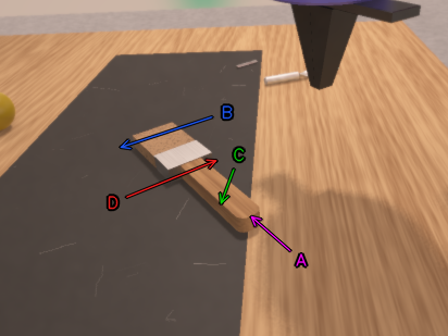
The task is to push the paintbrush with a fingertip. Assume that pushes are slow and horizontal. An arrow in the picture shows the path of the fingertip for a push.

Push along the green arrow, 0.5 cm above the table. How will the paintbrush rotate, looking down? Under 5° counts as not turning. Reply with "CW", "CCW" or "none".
CW
